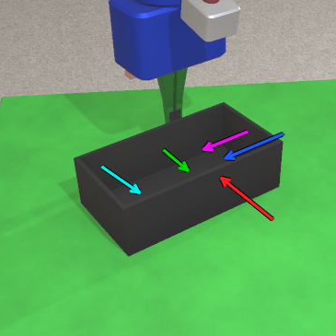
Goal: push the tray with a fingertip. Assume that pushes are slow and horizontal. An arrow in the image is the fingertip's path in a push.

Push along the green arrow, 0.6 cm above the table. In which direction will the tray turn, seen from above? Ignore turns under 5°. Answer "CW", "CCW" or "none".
CW
